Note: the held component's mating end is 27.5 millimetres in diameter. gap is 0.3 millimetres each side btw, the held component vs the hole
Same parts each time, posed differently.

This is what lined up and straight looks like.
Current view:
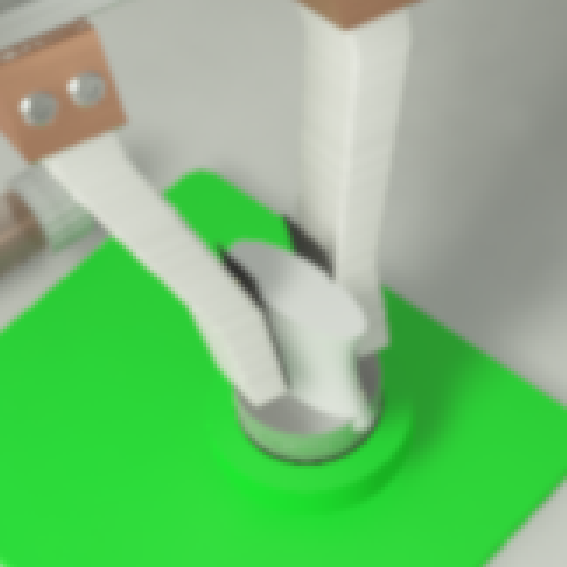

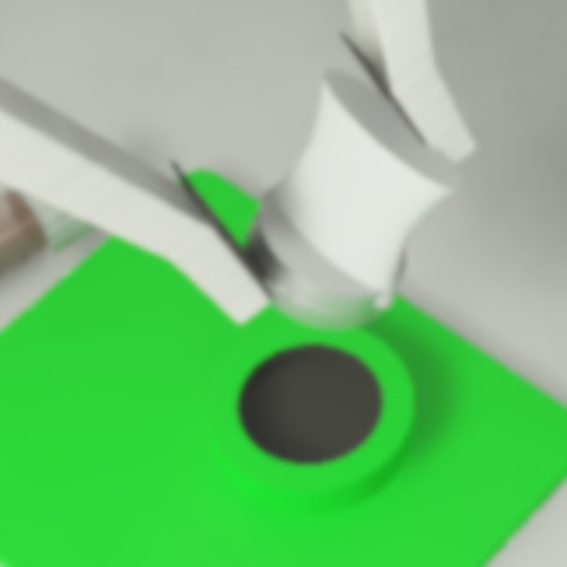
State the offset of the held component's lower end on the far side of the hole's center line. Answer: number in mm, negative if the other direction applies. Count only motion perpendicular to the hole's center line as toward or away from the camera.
5.0

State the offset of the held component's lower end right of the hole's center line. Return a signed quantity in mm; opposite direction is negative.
3.2

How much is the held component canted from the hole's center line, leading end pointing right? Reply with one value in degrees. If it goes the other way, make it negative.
-26

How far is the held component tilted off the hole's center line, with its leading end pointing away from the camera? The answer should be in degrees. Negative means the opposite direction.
-6
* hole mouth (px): (310, 403)

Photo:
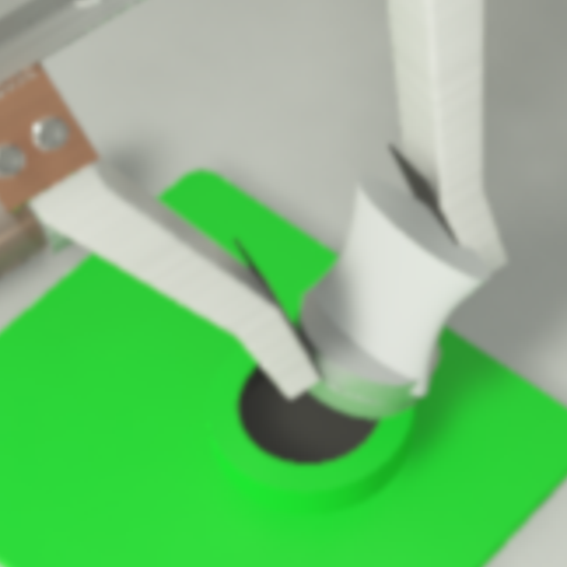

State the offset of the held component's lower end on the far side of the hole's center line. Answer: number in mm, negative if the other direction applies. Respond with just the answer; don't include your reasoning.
2.9

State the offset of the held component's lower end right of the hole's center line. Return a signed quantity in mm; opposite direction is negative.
8.6

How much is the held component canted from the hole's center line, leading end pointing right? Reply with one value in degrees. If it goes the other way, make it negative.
-24

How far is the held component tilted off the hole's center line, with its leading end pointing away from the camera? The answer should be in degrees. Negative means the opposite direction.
-12
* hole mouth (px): (310, 403)

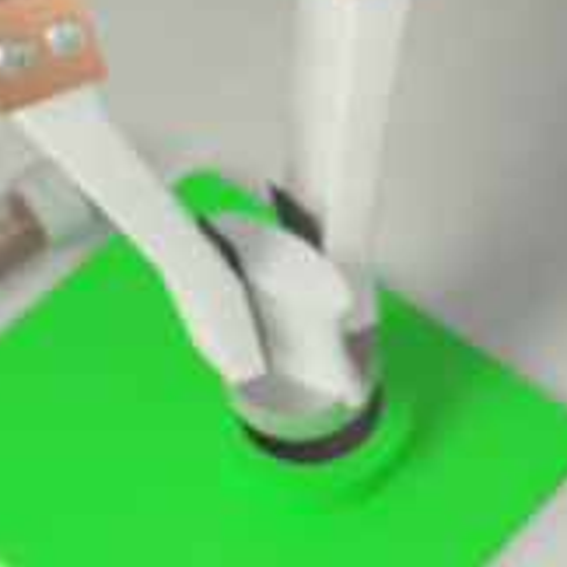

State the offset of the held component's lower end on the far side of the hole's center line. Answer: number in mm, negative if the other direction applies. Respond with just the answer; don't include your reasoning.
-5.0

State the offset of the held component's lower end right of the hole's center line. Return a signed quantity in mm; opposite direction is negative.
-0.7

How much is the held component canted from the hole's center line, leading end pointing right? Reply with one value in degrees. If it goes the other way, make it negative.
3

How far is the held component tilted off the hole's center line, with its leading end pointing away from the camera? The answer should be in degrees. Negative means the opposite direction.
2
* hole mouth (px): (310, 403)

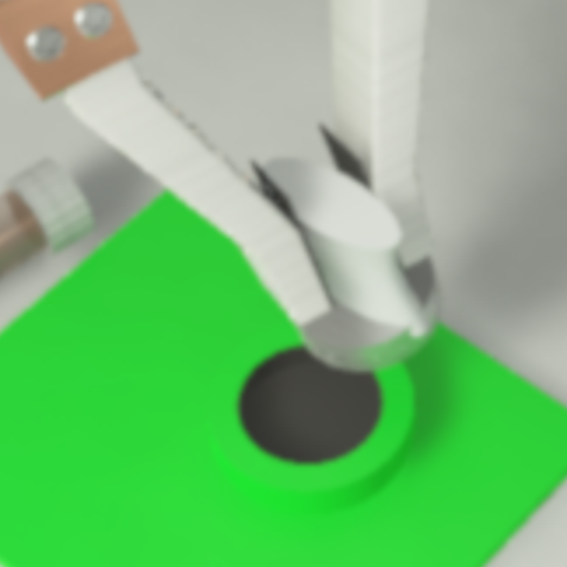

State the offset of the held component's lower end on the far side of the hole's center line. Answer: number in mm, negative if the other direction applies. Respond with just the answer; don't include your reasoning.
10.1

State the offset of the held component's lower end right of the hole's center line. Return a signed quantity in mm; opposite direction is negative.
12.9

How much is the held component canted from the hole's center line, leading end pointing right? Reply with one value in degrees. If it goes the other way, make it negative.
9

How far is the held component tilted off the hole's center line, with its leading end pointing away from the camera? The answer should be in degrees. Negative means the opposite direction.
4
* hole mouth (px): (310, 403)

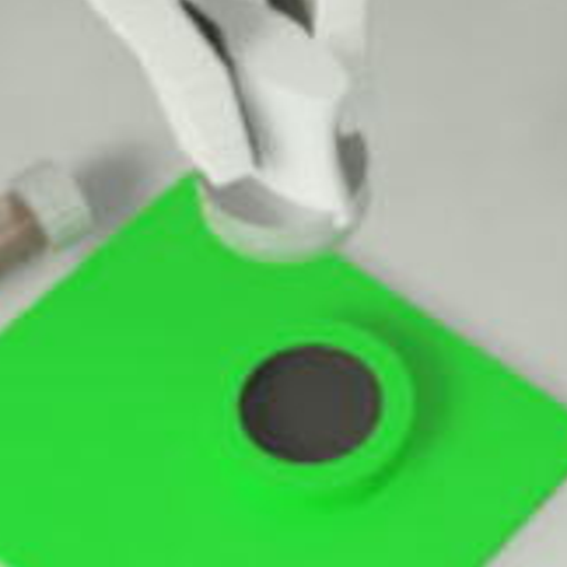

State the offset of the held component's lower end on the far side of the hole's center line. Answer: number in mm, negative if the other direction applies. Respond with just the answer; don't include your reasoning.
-0.2

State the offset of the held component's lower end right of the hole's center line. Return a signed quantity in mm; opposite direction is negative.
0.1

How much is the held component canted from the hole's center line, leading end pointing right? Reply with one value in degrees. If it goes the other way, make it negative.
0

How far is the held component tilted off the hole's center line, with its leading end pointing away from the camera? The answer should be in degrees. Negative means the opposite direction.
0
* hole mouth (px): (310, 403)

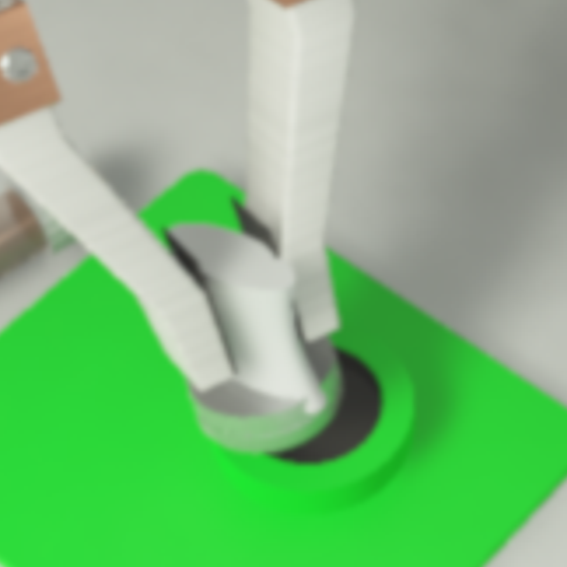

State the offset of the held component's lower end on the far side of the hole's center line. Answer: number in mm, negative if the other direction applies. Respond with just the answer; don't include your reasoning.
-2.2

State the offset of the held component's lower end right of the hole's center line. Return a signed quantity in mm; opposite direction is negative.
-7.3

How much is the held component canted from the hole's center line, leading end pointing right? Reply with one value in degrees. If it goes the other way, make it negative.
6

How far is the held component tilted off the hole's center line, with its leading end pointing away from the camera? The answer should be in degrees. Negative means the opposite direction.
-14
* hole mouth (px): (310, 403)

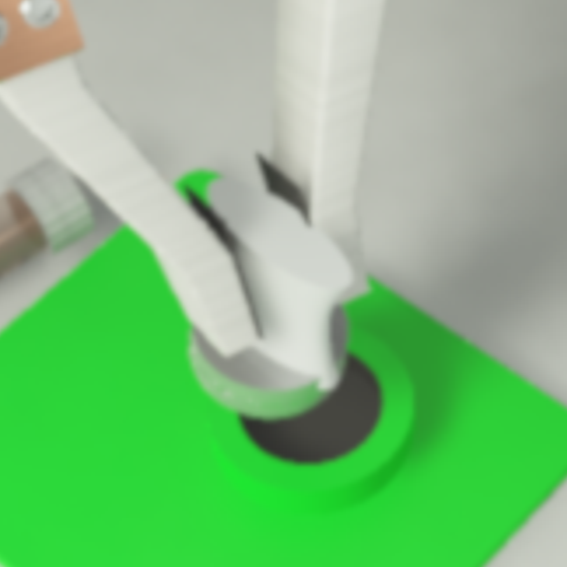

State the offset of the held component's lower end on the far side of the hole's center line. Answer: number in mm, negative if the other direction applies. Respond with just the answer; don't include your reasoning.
-2.8

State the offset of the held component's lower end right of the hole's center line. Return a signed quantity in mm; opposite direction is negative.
-6.6

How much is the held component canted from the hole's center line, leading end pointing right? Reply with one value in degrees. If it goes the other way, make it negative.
-8

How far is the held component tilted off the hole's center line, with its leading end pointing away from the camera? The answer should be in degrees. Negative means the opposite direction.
1
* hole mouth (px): (310, 403)
